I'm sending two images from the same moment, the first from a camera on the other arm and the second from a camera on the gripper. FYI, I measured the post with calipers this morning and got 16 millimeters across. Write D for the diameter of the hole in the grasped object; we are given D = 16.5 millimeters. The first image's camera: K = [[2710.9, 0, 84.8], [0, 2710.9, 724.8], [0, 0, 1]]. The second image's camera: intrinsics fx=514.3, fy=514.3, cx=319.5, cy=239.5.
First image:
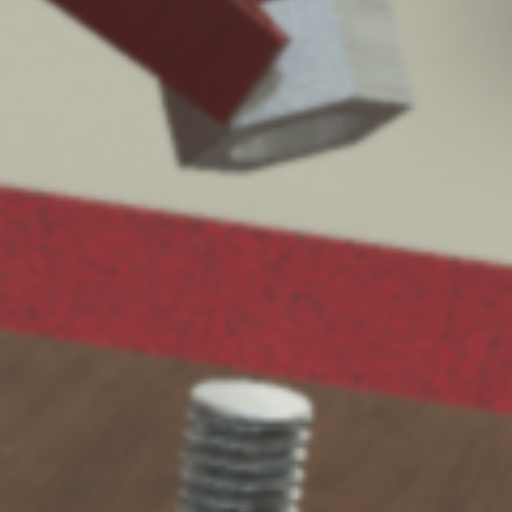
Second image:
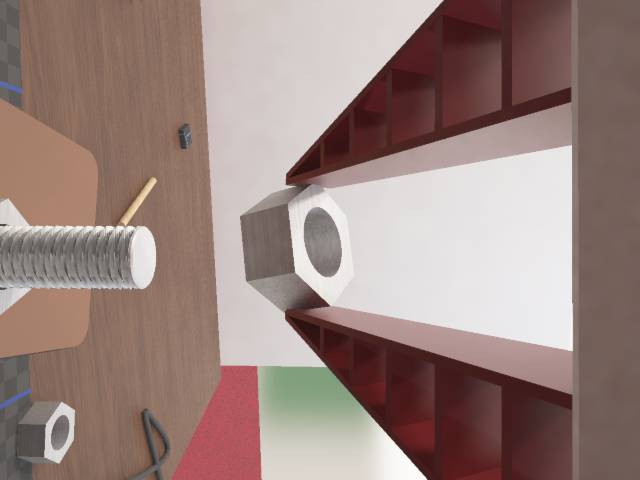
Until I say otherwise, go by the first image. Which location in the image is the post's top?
(251, 397)
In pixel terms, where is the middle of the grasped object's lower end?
(296, 138)
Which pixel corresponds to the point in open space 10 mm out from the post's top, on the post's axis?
(262, 319)
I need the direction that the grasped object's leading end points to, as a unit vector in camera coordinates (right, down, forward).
[0.23, 0.97, -0.02]
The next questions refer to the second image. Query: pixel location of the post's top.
(145, 257)
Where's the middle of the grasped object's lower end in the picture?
(276, 252)
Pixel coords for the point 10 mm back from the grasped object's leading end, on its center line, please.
(310, 244)
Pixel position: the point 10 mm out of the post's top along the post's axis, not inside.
(185, 257)
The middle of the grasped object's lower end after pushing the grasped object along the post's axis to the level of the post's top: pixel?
(146, 251)
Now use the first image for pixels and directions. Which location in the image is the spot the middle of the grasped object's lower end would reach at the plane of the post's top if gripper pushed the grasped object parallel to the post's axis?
(261, 396)
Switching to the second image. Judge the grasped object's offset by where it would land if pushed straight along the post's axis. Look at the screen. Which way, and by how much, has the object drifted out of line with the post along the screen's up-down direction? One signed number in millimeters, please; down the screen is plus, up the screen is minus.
-1.5 mm
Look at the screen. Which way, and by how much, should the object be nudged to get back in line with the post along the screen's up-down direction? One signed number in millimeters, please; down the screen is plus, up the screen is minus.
+1.5 mm
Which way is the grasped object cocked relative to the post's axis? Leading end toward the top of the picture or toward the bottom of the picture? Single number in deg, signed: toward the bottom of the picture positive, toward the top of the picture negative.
9.9
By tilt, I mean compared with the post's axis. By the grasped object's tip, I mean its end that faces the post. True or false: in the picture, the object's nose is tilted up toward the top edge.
False
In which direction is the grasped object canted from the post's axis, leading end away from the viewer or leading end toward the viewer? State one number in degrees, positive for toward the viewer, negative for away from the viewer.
-28.5
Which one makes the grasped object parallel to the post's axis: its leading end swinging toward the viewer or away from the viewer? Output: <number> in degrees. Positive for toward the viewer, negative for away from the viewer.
28.5
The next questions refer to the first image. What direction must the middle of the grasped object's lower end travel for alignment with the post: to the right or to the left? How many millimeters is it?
left, 1.2 mm
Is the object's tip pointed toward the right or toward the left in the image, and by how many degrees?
Toward the right, 21.3°
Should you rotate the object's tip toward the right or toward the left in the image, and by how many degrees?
Toward the left, 21.3°
